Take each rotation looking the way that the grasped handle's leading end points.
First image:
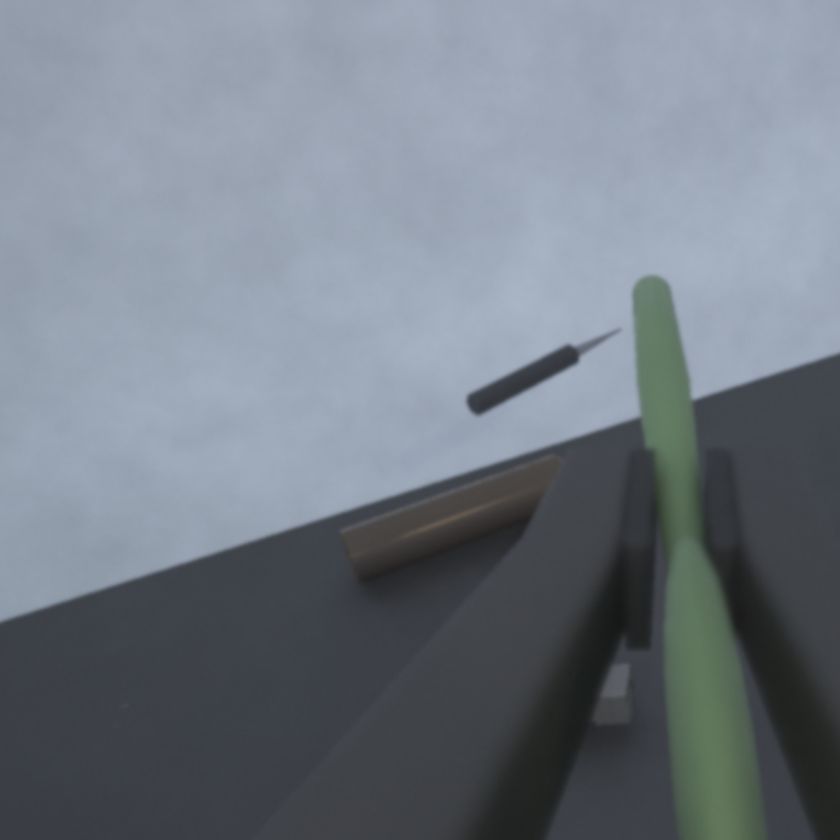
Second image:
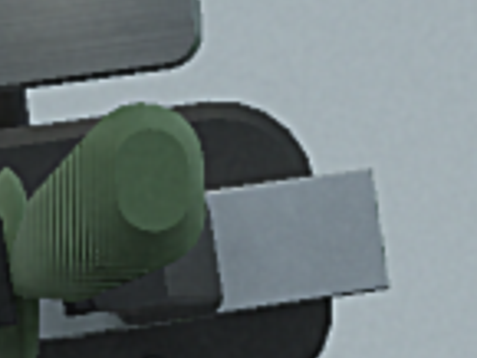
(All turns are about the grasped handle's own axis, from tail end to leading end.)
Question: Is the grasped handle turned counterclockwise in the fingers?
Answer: Yes
